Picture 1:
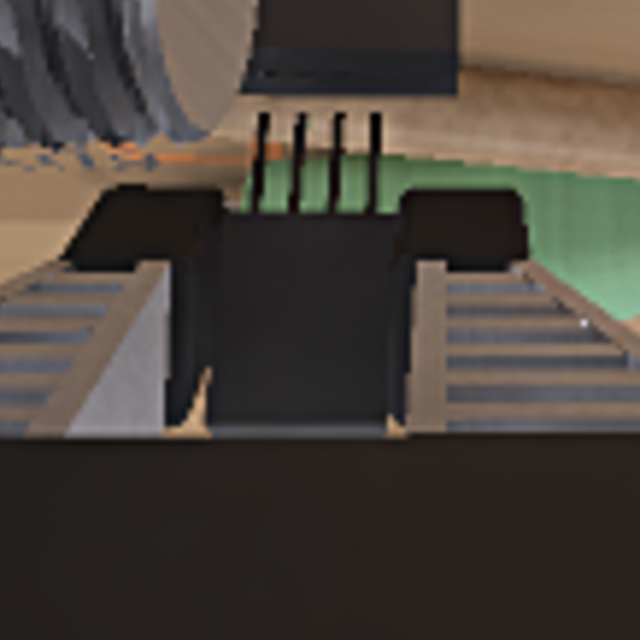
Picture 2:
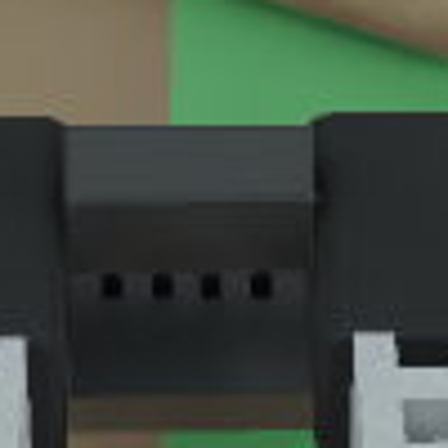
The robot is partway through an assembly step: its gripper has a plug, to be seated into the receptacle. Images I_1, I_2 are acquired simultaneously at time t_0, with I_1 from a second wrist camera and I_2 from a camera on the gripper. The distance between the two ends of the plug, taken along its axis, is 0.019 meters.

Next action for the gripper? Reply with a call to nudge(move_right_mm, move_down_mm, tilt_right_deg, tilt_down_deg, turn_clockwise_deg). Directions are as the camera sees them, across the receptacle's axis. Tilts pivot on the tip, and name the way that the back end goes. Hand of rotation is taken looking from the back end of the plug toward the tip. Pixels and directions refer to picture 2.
nudge(0.0, 0.1, 0, 0, 0)
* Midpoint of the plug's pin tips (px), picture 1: (320, 113)
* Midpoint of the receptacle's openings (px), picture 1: (323, 73)
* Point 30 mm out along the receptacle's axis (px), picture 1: (287, 584)
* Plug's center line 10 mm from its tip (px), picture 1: (308, 271)
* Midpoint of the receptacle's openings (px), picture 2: (186, 287)
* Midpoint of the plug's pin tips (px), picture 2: (186, 272)
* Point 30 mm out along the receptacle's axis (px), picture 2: (186, 109)
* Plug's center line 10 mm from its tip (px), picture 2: (188, 218)
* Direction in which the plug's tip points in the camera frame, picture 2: [-0.01, 0.47, 0.88]
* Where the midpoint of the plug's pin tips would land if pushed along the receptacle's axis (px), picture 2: (186, 285)
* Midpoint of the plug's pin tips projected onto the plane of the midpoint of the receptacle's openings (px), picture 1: (323, 74)
